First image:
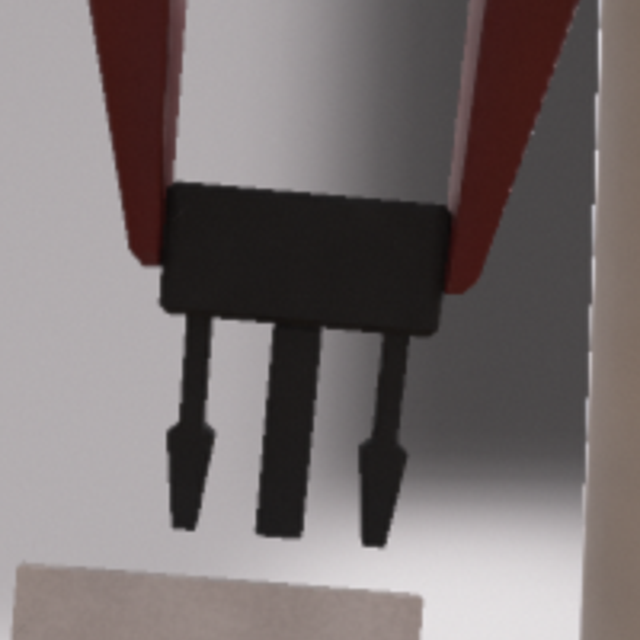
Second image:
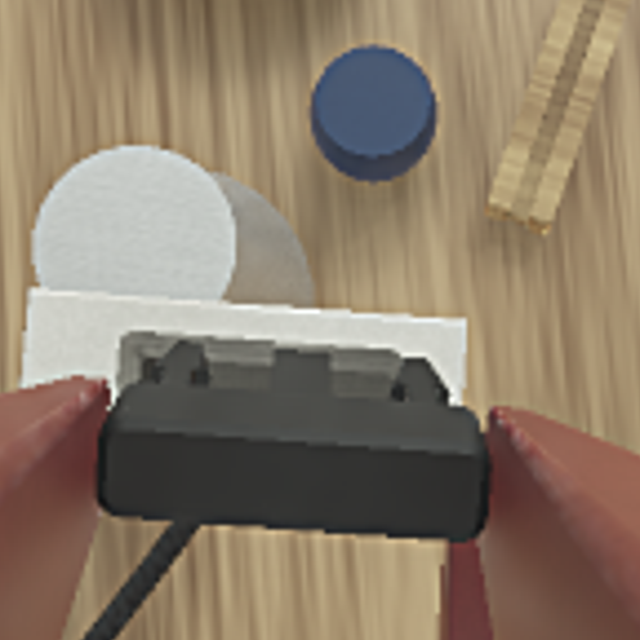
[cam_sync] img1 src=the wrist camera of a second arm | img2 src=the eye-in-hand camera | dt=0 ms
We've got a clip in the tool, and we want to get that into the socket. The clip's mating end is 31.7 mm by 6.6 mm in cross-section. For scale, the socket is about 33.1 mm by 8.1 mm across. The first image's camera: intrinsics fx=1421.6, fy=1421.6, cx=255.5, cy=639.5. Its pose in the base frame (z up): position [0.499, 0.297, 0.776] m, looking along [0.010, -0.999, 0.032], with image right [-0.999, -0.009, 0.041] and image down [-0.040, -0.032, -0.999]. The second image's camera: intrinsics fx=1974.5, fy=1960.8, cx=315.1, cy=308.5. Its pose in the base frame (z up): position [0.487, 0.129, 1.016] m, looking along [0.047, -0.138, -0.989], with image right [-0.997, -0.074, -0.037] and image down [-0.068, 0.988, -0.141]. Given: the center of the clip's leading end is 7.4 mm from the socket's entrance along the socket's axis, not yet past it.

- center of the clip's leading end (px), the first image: x=278, y=533
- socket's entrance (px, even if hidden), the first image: x=239, y=585
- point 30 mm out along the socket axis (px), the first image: x=256, y=365
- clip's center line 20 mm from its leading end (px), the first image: x=292, y=383
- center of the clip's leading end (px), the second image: x=300, y=378
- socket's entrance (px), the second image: x=260, y=374
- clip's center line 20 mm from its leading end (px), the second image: x=297, y=420
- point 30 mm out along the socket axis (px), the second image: x=252, y=344
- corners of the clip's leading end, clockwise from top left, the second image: x=175, y=339, x=430, y=358, x=425, y=415, x=171, y=397
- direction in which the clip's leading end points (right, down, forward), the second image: [0.01, -0.18, 0.98]
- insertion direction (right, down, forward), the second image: [0.00, 0.13, 0.99]
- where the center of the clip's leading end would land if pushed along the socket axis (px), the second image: x=301, y=384
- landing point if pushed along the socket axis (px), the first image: x=274, y=588

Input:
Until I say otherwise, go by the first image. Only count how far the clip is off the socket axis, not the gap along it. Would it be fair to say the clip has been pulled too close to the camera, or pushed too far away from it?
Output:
pulled

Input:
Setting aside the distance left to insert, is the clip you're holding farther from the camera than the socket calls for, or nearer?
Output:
Nearer

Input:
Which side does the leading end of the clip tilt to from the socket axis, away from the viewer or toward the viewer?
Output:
away

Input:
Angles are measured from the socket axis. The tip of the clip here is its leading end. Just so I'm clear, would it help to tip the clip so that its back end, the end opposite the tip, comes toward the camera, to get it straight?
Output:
No

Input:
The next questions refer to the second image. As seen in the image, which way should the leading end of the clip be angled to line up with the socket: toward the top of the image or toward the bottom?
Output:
bottom

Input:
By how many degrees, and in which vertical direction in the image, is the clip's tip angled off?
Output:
18° up
